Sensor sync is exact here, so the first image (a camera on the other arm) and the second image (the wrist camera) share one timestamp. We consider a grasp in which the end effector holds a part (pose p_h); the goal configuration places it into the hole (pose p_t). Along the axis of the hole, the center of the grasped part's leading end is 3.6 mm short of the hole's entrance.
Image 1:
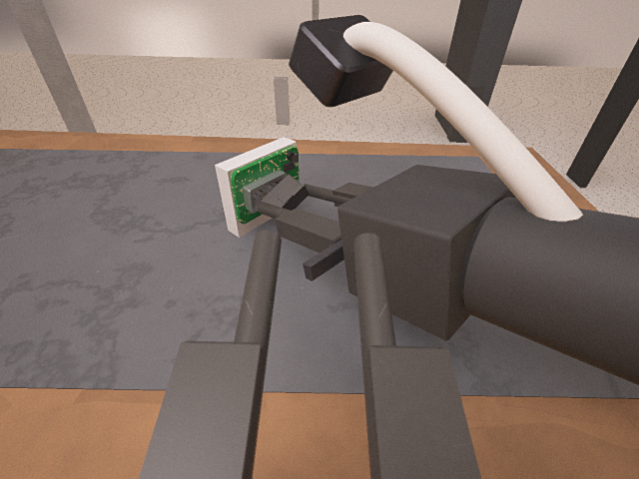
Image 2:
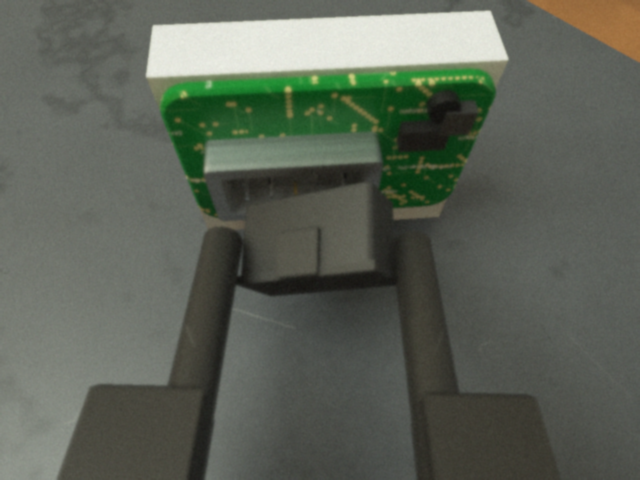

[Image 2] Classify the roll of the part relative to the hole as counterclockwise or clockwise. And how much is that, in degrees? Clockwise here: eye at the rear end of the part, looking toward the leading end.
Counterclockwise, 29°

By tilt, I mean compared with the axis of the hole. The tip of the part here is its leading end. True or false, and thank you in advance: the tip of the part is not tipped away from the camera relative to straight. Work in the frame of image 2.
True

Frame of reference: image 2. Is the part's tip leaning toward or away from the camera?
It's leaning toward the camera.

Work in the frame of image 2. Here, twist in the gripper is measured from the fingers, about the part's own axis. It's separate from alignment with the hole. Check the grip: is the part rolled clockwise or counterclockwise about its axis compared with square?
Counterclockwise

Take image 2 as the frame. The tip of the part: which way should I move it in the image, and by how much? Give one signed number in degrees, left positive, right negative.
6°

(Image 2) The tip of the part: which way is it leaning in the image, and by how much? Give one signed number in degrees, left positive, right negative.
-6°

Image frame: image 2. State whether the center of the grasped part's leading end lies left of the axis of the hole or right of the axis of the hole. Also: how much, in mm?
Right, 5 mm

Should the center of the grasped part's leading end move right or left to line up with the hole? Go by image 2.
Left
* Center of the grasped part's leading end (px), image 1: (277, 191)
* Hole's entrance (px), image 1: (269, 192)
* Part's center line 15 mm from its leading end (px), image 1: (288, 201)
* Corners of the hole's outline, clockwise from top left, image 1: (253, 192), (283, 177), (284, 192), (255, 208)
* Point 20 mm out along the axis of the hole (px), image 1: (286, 201)
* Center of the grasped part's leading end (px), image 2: (318, 204)
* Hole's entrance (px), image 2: (295, 193)
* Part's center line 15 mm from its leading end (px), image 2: (316, 265)
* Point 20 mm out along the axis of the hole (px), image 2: (300, 269)
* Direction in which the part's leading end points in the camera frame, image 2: [0.02, -0.95, 0.31]
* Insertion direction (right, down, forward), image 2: [-0.08, -0.88, 0.47]
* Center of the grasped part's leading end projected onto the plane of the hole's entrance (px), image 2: (317, 192)
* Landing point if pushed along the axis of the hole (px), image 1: (274, 190)

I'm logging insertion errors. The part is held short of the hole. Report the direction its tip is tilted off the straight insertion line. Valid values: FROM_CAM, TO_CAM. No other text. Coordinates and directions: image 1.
TO_CAM

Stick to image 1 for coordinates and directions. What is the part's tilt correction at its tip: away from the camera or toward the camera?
The tip needs 3° away from the camera.

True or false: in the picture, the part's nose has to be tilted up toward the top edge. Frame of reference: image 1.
False
